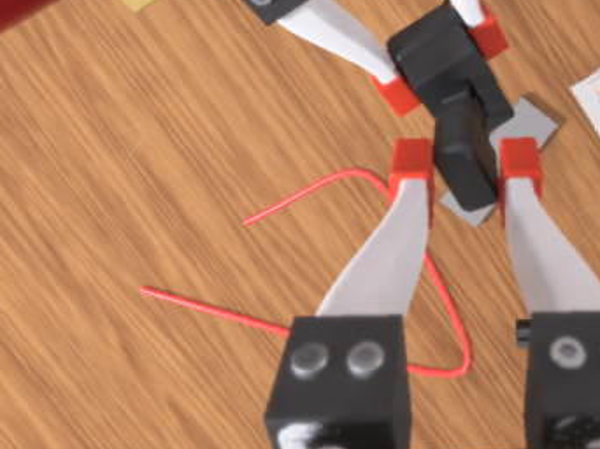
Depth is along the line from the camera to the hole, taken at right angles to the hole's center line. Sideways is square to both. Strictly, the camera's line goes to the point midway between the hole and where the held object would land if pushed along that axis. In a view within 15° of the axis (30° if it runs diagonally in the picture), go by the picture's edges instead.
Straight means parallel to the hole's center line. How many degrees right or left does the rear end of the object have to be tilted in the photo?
16° right.
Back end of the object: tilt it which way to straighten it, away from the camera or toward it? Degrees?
Away from the camera, 14°
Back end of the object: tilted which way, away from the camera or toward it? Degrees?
Toward the camera, 14°
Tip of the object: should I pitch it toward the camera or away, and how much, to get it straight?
Toward, 14°
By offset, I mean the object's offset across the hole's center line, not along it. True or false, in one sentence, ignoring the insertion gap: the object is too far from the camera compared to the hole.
False, it is not too far from the camera.
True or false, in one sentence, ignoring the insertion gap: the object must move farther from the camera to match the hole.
True, it must move farther from the camera.
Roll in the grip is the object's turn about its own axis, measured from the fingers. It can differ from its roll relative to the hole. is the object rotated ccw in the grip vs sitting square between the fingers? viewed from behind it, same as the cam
yes
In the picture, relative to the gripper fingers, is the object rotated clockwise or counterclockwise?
It's rotated counterclockwise.
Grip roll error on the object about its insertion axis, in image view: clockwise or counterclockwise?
counterclockwise
